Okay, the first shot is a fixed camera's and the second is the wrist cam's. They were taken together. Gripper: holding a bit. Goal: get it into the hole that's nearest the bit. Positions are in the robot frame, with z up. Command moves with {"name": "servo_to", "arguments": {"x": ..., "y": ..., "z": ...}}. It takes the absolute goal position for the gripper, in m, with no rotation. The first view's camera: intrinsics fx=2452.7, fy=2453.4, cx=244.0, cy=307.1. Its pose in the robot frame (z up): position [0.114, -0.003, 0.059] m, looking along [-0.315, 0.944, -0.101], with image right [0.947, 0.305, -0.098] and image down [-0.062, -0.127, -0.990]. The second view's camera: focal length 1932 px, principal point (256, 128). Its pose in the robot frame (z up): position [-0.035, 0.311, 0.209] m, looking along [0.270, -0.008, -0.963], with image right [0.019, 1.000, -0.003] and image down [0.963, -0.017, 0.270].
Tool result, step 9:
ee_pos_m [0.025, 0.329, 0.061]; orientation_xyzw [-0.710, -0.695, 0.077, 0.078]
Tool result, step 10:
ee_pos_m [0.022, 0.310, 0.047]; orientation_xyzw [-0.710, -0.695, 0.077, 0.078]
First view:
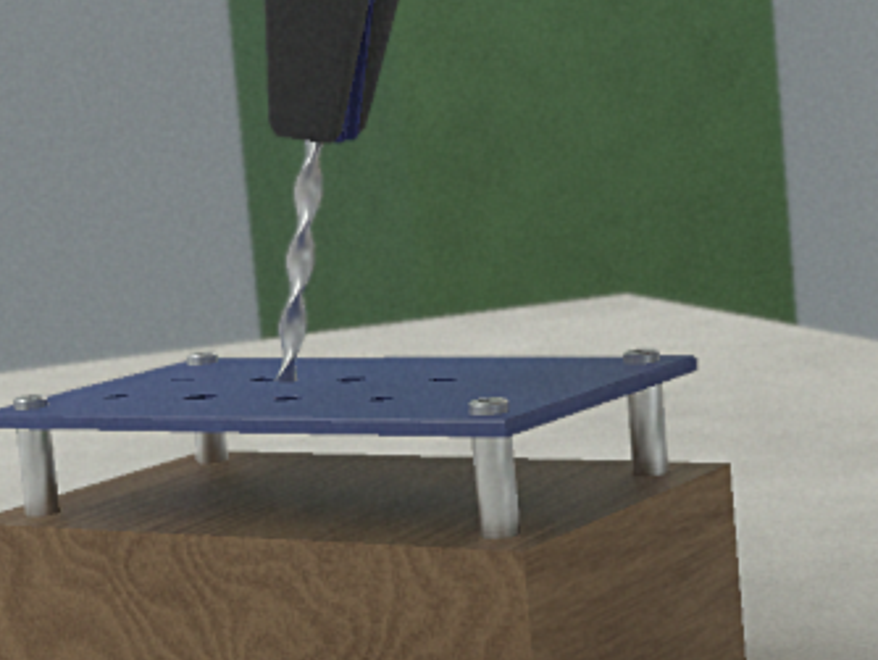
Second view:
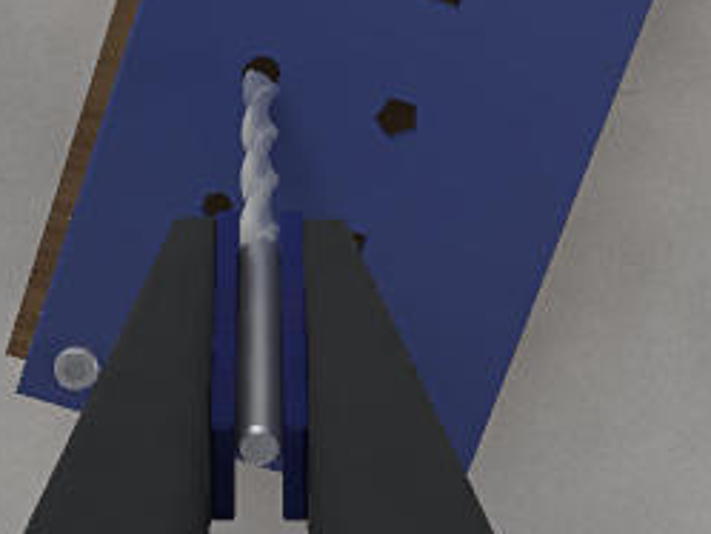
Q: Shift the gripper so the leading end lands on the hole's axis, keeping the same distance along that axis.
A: {"name": "servo_to", "arguments": {"x": 0.022, "y": 0.310, "z": 0.047}}

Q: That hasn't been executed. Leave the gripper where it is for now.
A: {"name": "servo_to", "arguments": {"x": 0.022, "y": 0.310, "z": 0.047}}

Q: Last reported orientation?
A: [-0.710, -0.695, 0.077, 0.078]
